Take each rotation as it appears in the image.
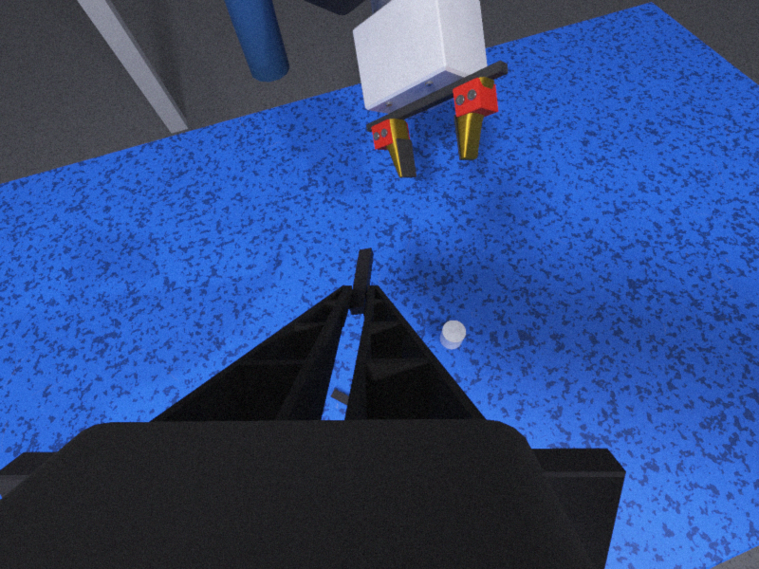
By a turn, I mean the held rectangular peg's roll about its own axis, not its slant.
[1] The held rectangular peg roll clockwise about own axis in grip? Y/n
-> No
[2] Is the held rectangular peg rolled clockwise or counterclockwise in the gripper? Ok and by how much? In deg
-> Counterclockwise, 13°
